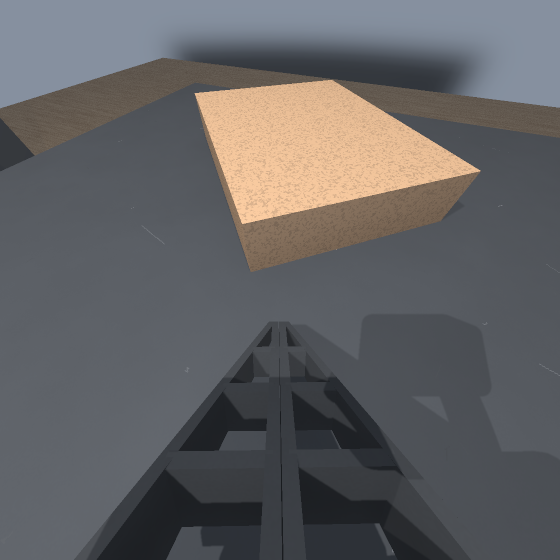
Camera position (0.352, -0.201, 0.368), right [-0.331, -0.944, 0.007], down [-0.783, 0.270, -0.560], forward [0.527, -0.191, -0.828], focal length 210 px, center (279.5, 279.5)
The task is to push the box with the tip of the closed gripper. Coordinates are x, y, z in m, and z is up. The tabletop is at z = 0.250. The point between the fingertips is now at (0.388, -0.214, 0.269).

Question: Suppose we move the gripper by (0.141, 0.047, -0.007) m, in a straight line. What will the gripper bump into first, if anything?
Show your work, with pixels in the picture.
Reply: Path of the gripper's tip: (278, 327) to (169, 195)
Height above the table: 0.019 m to 0.012 m
Nothing is in the way.
Answer: Nothing
